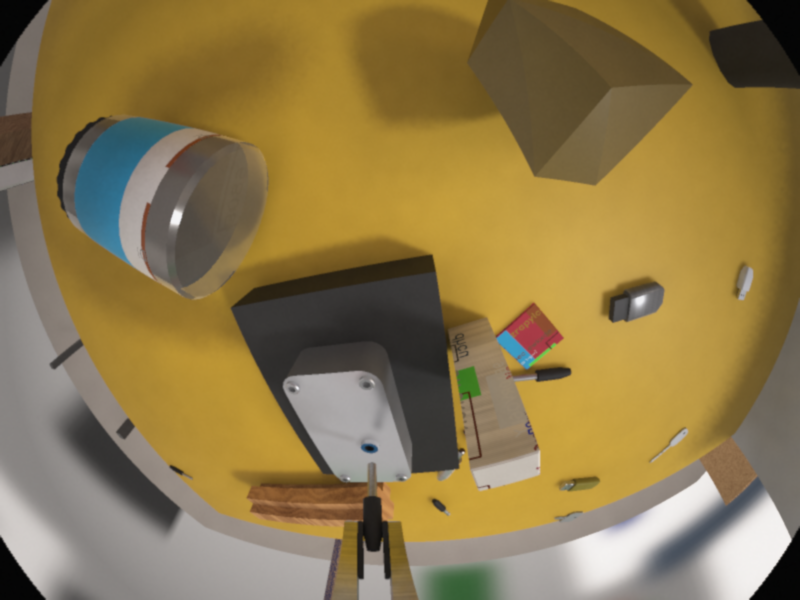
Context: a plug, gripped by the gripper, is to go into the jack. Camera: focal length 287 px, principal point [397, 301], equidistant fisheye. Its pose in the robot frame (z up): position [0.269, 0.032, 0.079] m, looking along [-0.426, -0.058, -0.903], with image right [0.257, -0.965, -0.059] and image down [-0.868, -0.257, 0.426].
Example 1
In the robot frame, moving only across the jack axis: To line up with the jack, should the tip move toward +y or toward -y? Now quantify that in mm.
+y, 2 mm
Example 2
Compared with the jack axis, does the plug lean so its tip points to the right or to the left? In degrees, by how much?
left, 7°
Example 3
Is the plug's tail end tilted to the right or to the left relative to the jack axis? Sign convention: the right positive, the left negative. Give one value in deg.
7
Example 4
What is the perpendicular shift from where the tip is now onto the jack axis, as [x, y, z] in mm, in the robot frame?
[-0.8, 2.1, 0.0]
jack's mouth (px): [369, 448]
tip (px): [372, 463]
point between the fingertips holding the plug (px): [372, 524]
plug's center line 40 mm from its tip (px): [373, 549]
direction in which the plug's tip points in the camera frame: [-0.06, -0.44, 0.90]
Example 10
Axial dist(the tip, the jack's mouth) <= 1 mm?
no
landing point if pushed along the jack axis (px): [374, 448]
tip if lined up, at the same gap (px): [367, 463]
